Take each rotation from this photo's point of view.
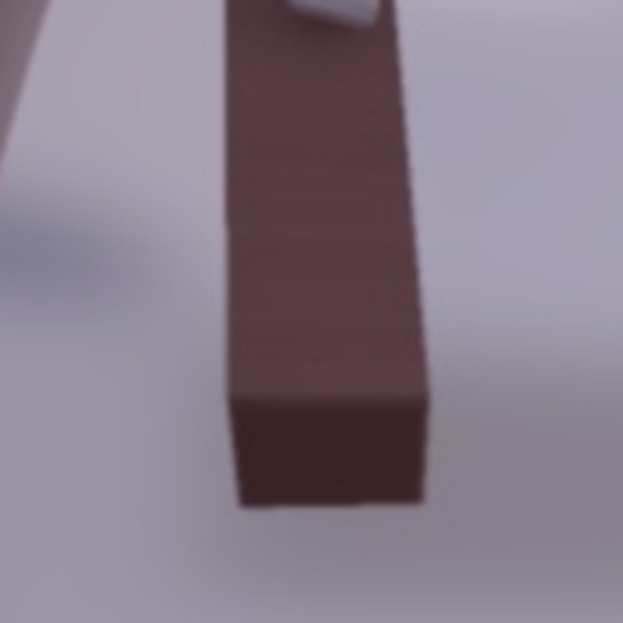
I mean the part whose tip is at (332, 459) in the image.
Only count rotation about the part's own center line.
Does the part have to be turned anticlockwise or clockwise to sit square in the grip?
Clockwise
